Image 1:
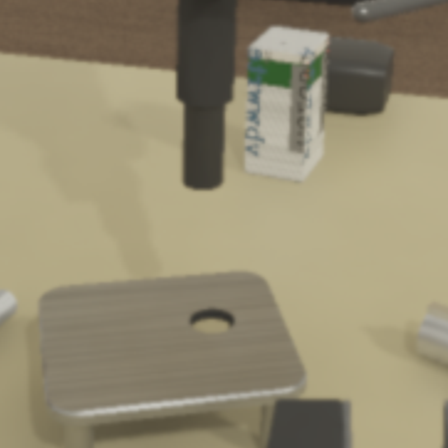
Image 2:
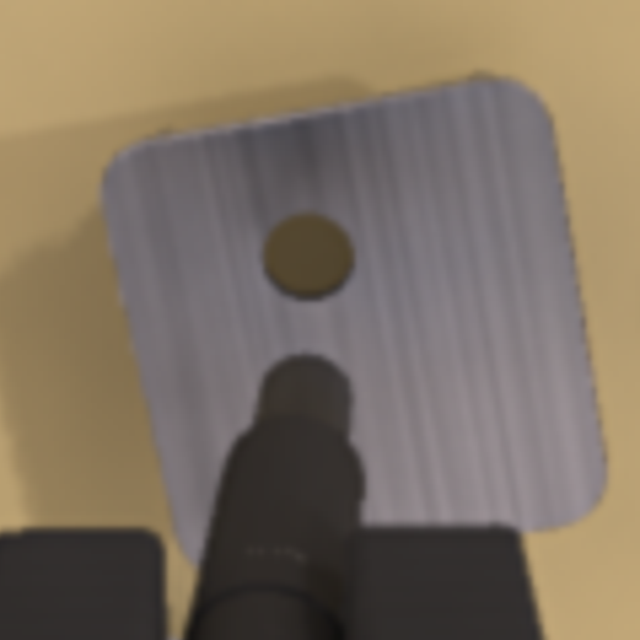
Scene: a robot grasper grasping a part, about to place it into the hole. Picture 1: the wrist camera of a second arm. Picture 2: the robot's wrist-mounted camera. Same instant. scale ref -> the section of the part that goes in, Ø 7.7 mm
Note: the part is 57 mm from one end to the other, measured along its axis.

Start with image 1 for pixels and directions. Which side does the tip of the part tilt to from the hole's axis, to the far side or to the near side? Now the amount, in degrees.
2.5° to the near side
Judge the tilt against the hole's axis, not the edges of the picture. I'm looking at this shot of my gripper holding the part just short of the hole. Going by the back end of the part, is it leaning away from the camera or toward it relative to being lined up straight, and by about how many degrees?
Away from the camera, 2.5°
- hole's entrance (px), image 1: x=212, y=320
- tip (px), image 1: x=202, y=183
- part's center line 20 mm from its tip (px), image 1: x=205, y=78
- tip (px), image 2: x=306, y=396
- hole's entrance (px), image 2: x=308, y=257
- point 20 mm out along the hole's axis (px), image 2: x=305, y=331
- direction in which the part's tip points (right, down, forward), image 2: [0.06, -0.29, 0.96]
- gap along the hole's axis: 28.5 mm
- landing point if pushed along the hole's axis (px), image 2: x=311, y=282
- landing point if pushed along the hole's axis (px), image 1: x=199, y=321
